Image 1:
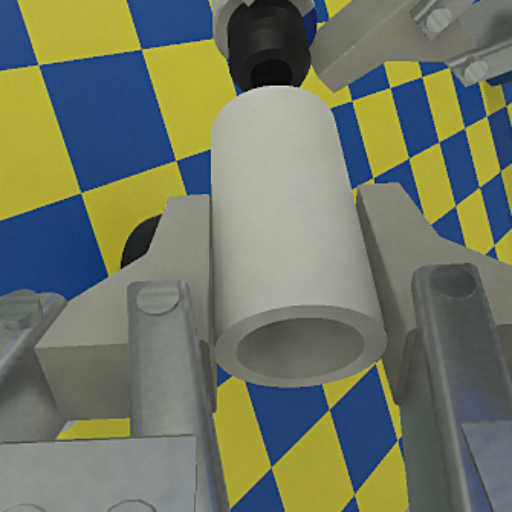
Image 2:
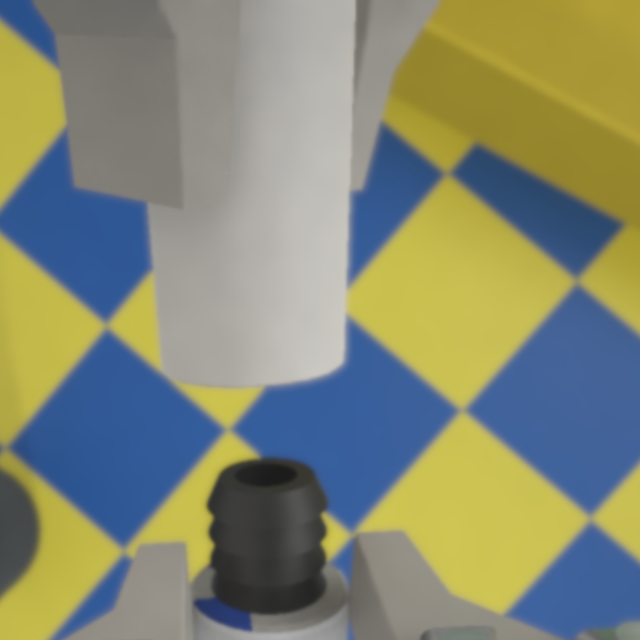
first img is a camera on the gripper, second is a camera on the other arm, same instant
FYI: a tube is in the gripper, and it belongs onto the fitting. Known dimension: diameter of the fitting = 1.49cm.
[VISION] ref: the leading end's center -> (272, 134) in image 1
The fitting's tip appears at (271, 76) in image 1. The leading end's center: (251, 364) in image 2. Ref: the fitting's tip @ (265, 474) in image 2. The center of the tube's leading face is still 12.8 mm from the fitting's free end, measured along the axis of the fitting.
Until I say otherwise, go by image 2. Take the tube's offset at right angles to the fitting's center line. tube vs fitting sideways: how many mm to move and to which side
1.4 mm, right

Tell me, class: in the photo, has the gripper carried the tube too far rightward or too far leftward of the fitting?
It has carried it too far leftward.

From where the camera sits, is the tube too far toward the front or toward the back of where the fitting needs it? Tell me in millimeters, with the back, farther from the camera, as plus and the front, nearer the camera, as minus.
+2.0 mm

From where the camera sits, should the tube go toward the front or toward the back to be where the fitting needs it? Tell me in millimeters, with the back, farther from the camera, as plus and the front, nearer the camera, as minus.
-2.0 mm
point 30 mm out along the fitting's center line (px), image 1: (288, 203)
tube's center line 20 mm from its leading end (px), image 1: (284, 229)
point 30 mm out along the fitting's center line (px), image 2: (260, 197)
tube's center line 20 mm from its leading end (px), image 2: (245, 167)
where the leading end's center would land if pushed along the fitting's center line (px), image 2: (254, 468)
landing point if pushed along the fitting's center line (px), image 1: (266, 87)

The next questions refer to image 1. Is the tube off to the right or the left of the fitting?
It's off to the left.

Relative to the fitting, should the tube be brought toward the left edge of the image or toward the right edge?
It should be brought toward the right edge.
